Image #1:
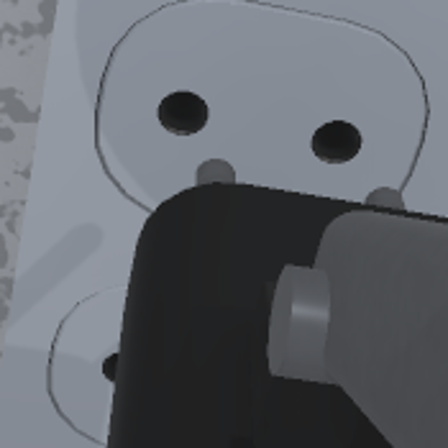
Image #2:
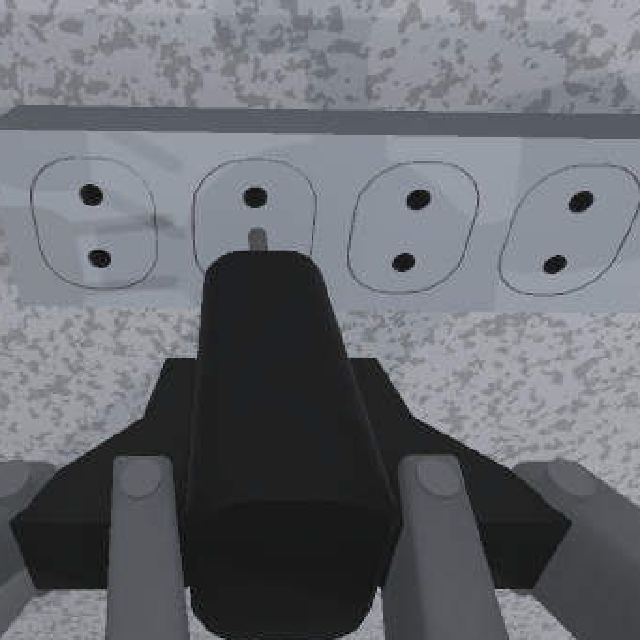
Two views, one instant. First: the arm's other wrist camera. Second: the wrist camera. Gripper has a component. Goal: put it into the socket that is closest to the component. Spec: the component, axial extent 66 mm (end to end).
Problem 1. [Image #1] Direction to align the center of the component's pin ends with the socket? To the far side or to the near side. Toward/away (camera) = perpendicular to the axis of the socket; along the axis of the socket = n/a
Near side
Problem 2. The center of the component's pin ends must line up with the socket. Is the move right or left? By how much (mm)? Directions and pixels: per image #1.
Left, 3.8 mm
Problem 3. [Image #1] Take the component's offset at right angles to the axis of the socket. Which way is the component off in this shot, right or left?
It's off to the right.
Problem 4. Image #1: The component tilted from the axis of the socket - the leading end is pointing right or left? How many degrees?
0.0 degrees
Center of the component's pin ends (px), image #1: (299, 187)
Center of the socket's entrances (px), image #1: (260, 128)
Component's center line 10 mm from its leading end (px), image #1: (307, 241)
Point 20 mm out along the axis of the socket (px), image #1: (267, 225)
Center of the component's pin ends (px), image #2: (255, 268)
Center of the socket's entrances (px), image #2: (253, 230)
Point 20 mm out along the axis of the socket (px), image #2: (257, 274)
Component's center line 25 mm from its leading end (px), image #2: (263, 340)
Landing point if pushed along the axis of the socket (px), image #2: (253, 243)
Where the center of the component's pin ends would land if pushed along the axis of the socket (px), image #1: (292, 132)
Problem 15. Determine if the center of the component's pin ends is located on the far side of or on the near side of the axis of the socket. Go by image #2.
Far side
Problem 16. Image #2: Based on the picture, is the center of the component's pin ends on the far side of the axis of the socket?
Yes
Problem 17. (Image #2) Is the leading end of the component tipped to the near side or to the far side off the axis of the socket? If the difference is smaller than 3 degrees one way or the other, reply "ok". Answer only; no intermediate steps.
ok
